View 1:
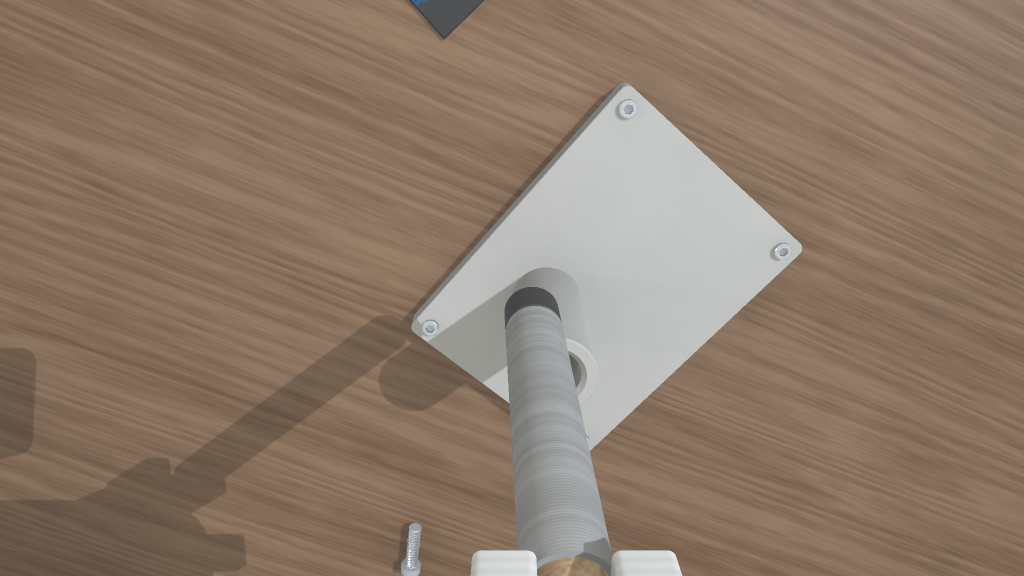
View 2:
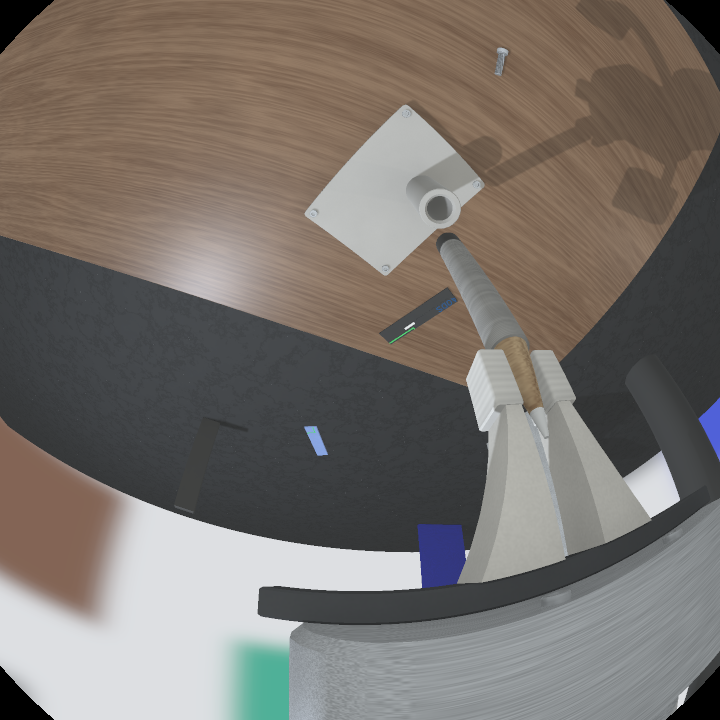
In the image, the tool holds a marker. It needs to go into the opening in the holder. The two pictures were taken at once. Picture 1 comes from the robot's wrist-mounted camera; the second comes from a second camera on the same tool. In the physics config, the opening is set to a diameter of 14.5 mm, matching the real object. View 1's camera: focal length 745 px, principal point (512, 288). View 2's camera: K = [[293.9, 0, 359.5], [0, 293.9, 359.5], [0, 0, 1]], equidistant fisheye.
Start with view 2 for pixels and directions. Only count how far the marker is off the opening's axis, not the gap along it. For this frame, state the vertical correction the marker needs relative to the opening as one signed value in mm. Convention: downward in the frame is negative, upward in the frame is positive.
+20 mm
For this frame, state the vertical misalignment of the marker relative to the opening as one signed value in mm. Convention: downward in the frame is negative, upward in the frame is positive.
-20 mm
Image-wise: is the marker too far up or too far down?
Too far down
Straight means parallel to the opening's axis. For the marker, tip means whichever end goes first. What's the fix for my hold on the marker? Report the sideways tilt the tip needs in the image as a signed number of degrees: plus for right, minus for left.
-2°
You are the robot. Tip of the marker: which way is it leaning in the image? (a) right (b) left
a
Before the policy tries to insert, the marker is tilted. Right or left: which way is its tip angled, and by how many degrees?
Right, 2 degrees
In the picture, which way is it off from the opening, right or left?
right
